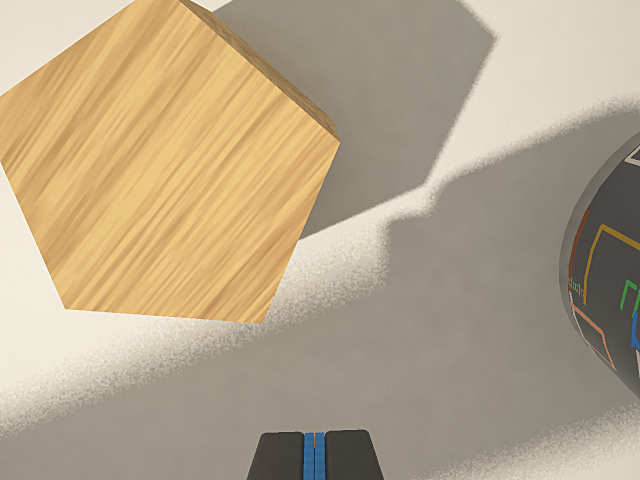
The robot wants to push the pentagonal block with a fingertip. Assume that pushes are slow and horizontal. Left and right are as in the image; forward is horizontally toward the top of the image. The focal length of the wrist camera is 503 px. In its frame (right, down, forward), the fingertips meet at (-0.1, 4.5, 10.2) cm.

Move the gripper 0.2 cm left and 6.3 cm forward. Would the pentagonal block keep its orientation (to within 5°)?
No.

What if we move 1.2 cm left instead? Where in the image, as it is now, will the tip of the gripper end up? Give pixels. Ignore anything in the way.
(258, 461)
